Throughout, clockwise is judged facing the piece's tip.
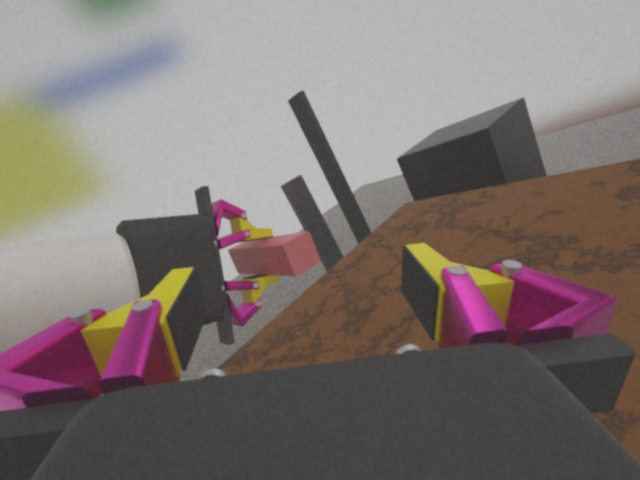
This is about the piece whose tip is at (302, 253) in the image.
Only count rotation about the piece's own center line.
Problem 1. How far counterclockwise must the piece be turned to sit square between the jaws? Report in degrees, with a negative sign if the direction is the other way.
-16
